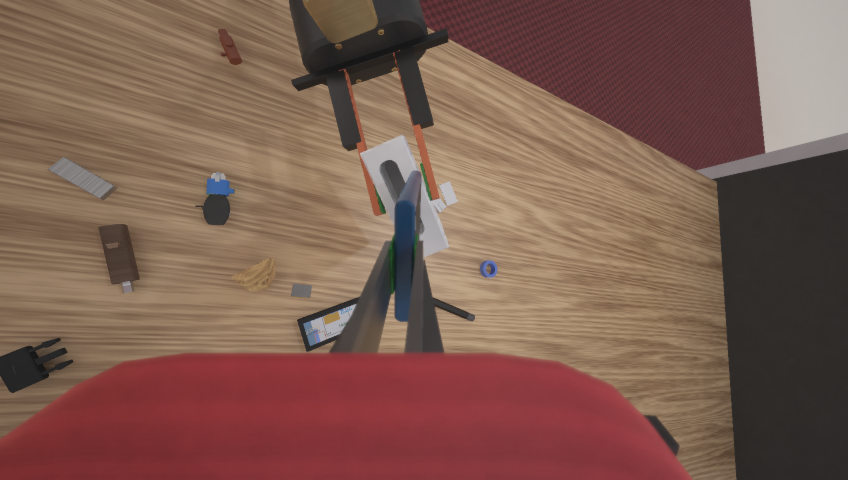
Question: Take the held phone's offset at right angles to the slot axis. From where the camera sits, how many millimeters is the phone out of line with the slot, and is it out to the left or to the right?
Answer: 9.2 mm, to the right
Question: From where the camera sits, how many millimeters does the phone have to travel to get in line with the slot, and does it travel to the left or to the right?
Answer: 9.2 mm, to the left
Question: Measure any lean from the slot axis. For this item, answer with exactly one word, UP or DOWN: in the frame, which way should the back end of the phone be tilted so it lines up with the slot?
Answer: UP
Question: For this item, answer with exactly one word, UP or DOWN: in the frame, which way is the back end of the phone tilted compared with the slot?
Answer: DOWN
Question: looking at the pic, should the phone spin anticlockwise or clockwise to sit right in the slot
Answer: anticlockwise
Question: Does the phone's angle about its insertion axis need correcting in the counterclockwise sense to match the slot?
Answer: Yes.
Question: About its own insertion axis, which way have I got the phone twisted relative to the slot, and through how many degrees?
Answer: Clockwise, through 25 degrees.
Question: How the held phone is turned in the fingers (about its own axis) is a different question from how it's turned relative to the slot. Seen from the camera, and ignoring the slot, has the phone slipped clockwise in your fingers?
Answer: Yes
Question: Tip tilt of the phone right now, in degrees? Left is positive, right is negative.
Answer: -2°
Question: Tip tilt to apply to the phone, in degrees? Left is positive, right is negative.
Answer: +2°
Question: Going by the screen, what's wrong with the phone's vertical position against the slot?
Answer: It's low
